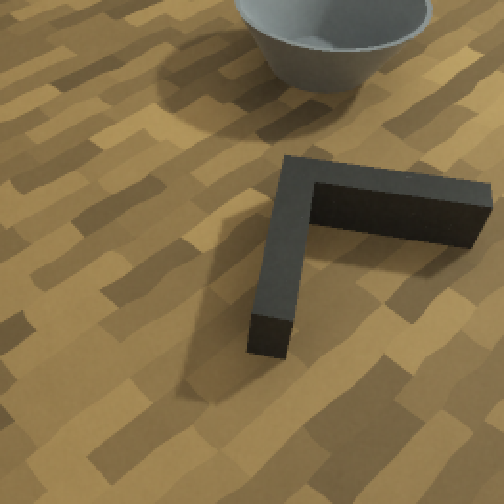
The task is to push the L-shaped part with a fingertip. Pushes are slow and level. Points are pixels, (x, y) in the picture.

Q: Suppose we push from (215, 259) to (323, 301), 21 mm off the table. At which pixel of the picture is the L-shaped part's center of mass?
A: (335, 228)

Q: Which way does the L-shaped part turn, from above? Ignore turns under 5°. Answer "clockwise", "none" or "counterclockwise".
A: counterclockwise
